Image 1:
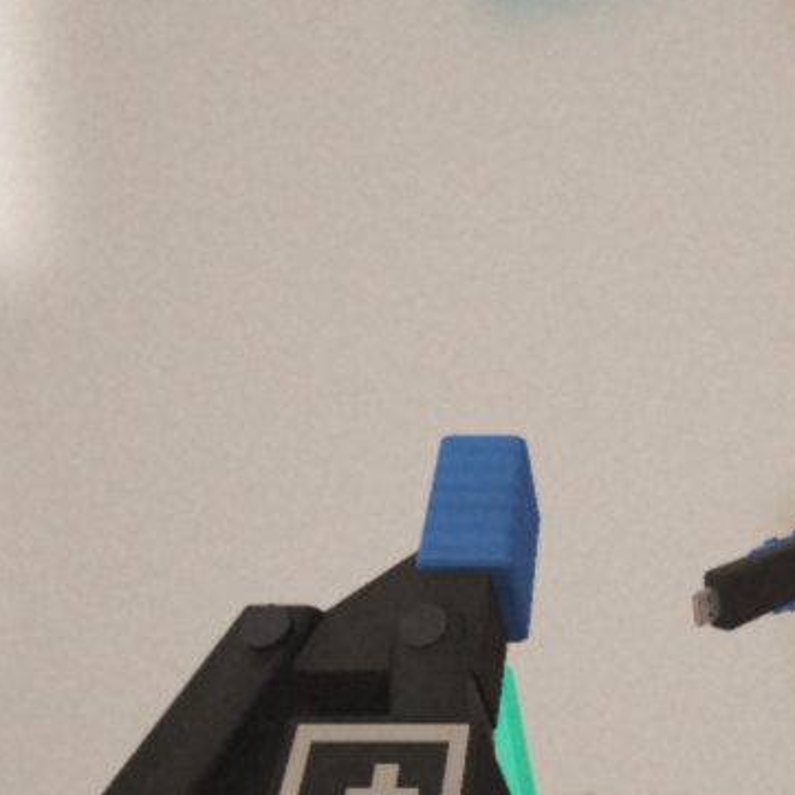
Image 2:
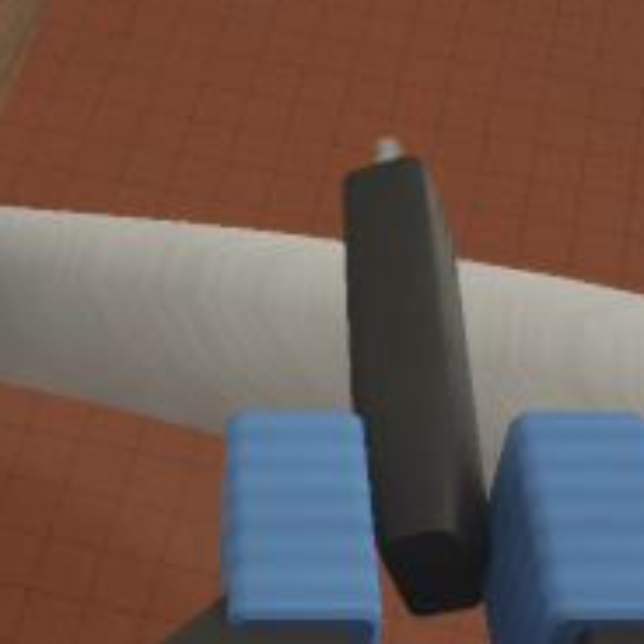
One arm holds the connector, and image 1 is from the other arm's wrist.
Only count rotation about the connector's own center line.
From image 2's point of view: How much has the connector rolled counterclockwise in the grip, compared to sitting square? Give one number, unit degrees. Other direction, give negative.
22.5
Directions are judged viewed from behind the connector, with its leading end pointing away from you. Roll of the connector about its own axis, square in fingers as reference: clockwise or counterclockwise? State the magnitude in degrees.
counterclockwise, 22.5°
